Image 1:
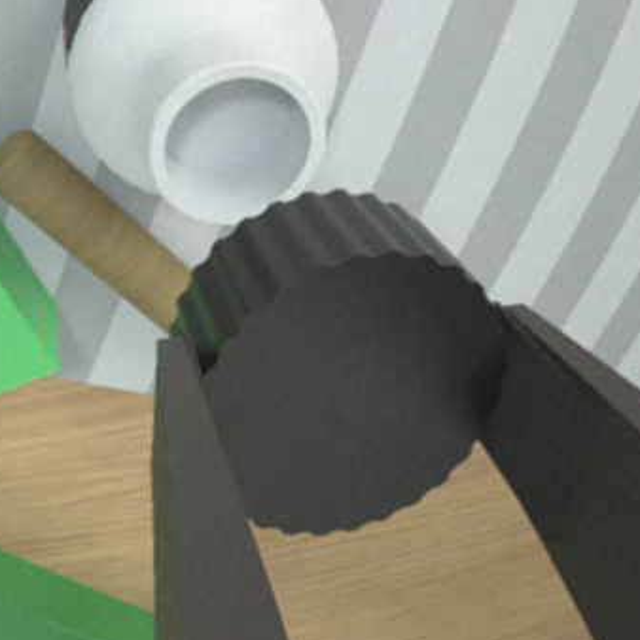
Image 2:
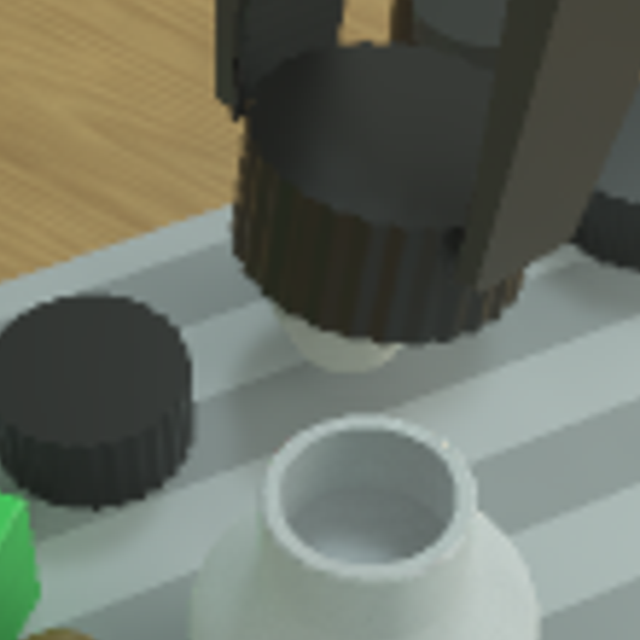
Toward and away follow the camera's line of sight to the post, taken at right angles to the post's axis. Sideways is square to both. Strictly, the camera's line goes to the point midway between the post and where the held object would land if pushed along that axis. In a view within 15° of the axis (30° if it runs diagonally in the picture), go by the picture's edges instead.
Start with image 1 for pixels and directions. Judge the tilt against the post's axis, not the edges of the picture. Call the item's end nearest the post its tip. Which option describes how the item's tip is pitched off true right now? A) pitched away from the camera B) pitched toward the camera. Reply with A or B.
A
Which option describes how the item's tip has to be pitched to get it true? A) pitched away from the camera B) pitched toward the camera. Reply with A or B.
B
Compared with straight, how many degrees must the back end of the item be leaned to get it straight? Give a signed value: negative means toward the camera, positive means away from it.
+8.2°
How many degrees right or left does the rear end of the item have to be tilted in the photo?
5.0° left.
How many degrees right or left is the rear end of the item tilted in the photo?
5.0° right.
